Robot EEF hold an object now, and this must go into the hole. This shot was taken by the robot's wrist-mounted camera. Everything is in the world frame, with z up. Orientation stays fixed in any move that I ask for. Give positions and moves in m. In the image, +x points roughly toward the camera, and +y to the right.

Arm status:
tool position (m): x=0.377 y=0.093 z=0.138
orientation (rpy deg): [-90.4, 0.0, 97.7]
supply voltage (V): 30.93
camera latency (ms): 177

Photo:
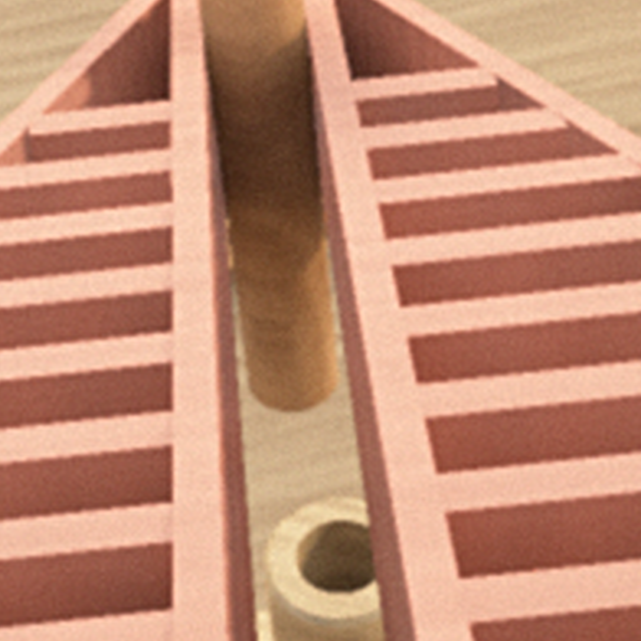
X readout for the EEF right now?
0.377

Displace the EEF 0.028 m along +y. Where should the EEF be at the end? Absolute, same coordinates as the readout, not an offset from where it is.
x=0.377 y=0.121 z=0.138

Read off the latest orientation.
[-90.4, 0.0, 97.7]
